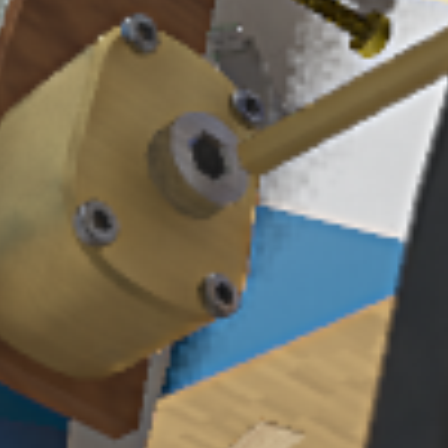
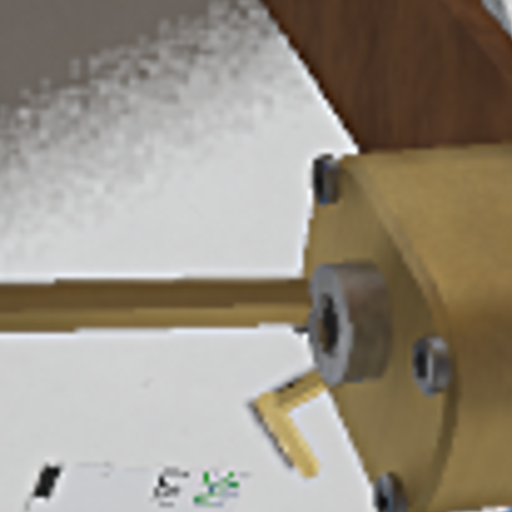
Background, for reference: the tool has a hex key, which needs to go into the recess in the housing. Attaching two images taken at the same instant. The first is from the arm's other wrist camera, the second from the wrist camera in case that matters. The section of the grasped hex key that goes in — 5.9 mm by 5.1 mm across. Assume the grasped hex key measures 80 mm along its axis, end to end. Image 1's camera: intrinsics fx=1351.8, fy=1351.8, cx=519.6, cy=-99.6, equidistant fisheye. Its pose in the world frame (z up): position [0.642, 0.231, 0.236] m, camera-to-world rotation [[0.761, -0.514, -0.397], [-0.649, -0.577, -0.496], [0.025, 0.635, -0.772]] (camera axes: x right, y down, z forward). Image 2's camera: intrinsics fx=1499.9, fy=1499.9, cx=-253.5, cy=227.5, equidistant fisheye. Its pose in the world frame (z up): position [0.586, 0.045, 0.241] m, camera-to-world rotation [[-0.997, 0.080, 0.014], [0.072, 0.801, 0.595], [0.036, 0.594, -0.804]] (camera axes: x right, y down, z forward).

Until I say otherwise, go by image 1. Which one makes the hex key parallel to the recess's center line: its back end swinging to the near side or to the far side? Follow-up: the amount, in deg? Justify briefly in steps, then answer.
Tip at (249, 159)
30 mm back along its center line: (425, 63)
If it were straight, that would be at (412, 55)
The difference has a component of 6.8 px to the far side
At about 4.2 px/mm, that's 6.8 / 4.2 = 1.6 mm
Its back end leans asin(1.6 / 30) = 3° that way, so its tip points to the near side
Answer: 3 degrees to the near side
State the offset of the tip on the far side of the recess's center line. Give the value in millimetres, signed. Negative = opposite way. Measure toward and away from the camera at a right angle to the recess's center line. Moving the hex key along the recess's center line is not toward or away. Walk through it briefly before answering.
Image 1: tip at (249, 159), recess at (211, 156)
Image 2: tip at (304, 299), recess at (327, 324)
Let g be the gap along the axis, d the offset away from image 1's camera, and s the offset downward in image 1
s ≈ 3.0 mm
In image 1 it looks 4.1 mm out along the axis: 0.76 g + 0.65 d - 0.01 s = 4.1
In image 2 it looks -3.0 mm across the axis (down is positive): -0.98 d - 0.21 s = -3.0
Solving: g = 3.4 mm, d = 2.4 mm
Answer: 2.4
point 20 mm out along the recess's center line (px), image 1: (314, 90)
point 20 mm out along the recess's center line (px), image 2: (157, 341)
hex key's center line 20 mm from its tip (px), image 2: (132, 304)
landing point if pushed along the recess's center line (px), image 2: (332, 297)
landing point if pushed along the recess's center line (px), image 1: (233, 169)
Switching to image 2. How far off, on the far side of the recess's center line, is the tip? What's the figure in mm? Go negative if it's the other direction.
-2.4
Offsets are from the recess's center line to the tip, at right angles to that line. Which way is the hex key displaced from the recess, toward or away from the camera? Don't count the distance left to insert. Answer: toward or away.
toward
